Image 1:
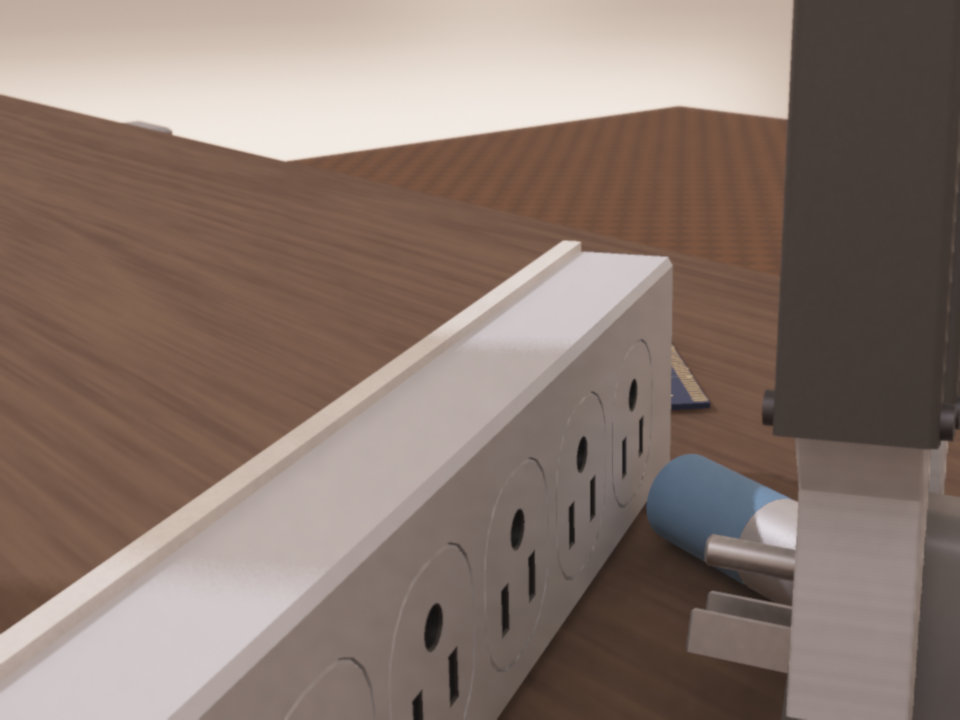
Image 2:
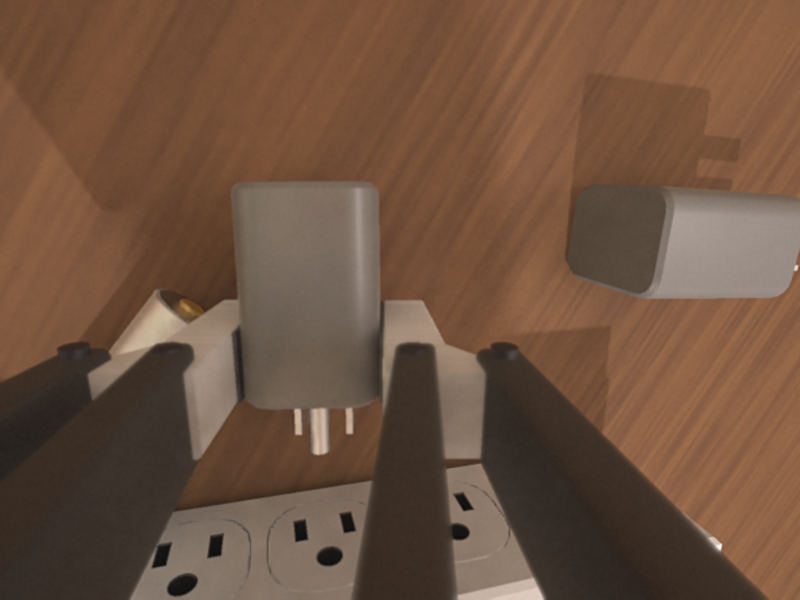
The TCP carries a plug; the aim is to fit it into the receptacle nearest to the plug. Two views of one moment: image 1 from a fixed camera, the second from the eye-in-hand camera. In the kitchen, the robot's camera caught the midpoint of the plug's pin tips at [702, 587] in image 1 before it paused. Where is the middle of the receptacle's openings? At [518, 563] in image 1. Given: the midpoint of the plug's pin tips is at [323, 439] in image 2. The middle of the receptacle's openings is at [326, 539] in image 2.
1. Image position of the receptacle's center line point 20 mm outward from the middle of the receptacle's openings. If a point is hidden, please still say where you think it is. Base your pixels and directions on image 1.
[641, 581]
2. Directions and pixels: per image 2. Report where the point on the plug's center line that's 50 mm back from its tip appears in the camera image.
[315, 234]
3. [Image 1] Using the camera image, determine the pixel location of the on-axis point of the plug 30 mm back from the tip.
[906, 627]
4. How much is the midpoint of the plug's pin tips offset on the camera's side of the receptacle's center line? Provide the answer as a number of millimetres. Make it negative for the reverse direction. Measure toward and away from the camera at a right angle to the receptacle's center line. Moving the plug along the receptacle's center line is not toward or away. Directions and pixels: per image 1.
0
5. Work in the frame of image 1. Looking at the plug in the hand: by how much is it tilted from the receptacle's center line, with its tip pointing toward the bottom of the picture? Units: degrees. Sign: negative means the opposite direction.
-3
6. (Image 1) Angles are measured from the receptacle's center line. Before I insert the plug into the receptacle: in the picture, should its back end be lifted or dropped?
Lifted
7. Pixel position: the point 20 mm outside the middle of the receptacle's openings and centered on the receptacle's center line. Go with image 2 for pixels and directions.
[324, 472]
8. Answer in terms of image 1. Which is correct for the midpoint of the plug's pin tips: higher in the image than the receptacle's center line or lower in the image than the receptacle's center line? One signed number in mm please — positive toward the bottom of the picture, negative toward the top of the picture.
0
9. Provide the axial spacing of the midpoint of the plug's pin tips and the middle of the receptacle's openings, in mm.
29 mm
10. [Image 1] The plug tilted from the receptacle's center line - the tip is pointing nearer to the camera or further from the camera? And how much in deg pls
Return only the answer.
nearer, 1°
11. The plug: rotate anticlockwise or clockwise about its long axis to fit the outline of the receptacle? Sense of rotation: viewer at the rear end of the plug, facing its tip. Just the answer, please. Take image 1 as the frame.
anticlockwise
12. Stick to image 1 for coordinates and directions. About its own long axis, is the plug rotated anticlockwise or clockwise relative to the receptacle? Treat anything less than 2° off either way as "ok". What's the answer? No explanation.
clockwise
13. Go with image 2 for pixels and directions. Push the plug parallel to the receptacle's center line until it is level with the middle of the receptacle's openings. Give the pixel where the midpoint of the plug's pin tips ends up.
[326, 540]
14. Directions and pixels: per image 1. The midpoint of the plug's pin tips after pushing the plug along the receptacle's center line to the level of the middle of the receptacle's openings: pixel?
[518, 561]
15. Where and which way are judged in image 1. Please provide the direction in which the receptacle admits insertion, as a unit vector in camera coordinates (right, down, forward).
[-0.93, -0.08, 0.35]
